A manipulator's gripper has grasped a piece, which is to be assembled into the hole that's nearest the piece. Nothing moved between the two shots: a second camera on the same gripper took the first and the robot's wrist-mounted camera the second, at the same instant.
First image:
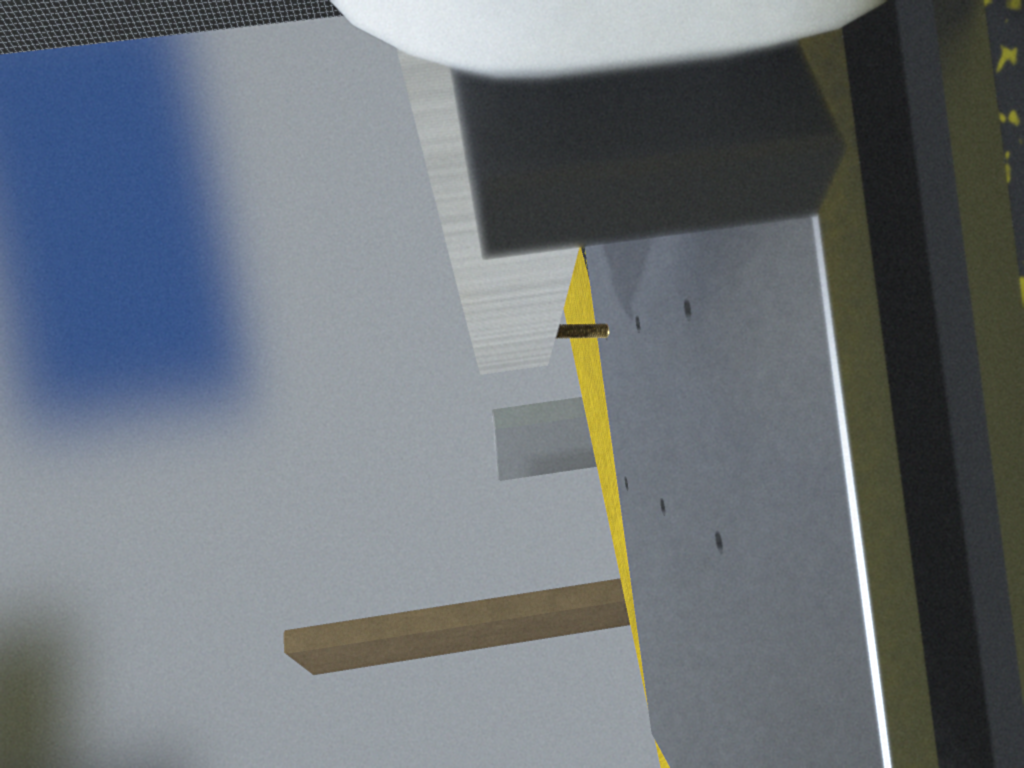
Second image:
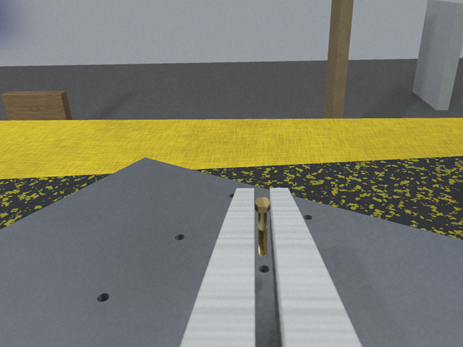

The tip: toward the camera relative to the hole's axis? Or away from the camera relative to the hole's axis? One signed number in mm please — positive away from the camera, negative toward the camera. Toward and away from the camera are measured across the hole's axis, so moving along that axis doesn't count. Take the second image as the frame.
0.3

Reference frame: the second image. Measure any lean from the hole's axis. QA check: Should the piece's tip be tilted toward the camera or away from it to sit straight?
The tip should be tilted 13.8° toward the camera.
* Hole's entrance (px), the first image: [637, 323]
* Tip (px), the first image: [606, 330]
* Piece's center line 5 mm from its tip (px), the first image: [583, 331]
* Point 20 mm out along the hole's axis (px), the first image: [540, 337]
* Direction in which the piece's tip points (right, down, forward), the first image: [0.96, -0.03, 0.27]
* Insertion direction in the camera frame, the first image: [0.99, -0.14, 0.06]
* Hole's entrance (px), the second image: [264, 268]
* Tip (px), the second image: [262, 253]
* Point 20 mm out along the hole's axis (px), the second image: [264, 219]
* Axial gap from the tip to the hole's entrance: 6.5 mm
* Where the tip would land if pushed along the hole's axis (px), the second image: [262, 268]
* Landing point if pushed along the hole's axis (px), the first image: [638, 326]
